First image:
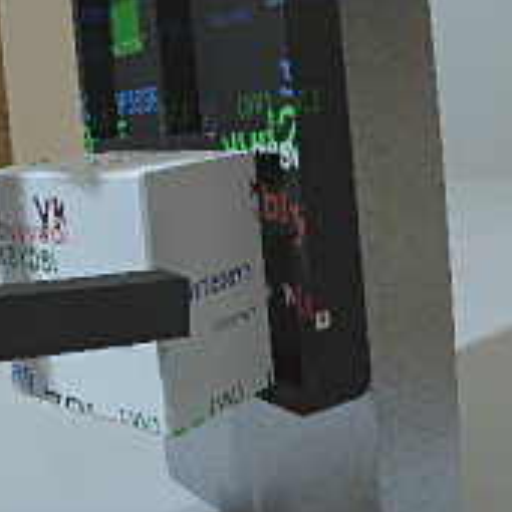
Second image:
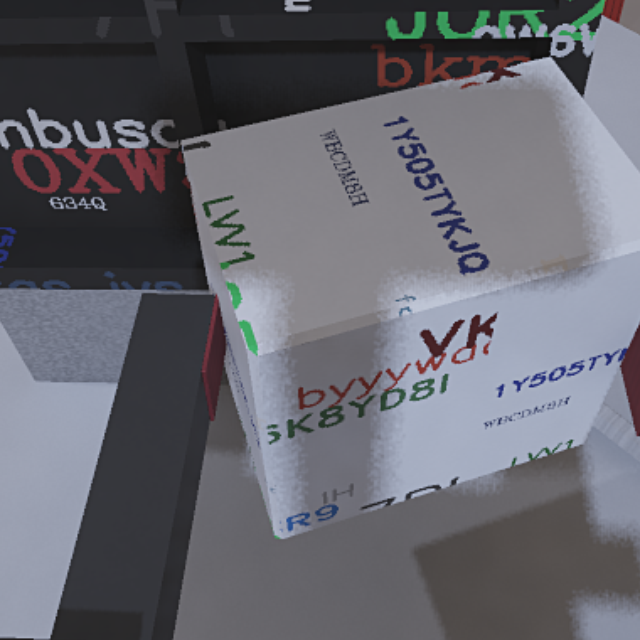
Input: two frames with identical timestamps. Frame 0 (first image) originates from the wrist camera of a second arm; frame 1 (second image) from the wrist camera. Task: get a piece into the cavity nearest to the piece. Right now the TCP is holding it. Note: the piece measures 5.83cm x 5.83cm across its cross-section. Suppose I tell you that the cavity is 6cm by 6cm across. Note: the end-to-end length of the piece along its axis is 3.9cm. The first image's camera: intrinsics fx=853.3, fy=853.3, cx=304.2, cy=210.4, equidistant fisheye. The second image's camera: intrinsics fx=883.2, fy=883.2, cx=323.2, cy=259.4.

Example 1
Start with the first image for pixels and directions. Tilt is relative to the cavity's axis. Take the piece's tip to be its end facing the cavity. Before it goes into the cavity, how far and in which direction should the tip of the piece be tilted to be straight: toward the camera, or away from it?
20.0° toward the camera
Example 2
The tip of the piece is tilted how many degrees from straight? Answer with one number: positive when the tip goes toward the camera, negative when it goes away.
-20.0°
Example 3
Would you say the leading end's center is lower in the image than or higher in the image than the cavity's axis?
higher
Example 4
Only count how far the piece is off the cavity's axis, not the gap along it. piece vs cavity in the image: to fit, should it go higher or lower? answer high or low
low
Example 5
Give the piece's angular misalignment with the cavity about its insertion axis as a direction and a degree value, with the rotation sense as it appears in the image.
clockwise 2.1 deg
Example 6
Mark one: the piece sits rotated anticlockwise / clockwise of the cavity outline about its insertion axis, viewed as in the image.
clockwise
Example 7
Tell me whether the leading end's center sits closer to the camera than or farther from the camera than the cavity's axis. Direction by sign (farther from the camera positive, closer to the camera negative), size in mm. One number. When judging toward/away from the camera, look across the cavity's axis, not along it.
-0.6
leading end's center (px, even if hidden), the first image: (177, 261)
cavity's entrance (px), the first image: (230, 262)
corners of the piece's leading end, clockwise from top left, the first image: (94, 156), (253, 153), (272, 377), (117, 348)
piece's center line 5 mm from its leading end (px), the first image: (164, 265)
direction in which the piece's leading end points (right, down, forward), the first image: [0.56, -0.18, 0.81]
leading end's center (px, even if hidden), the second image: (366, 222)
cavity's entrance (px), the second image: (368, 170)
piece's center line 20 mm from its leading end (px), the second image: (407, 310)
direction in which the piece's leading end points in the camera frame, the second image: [-0.31, -0.74, 0.60]
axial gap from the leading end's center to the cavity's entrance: 15.9 mm
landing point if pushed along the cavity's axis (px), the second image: (368, 158)
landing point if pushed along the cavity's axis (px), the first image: (229, 250)
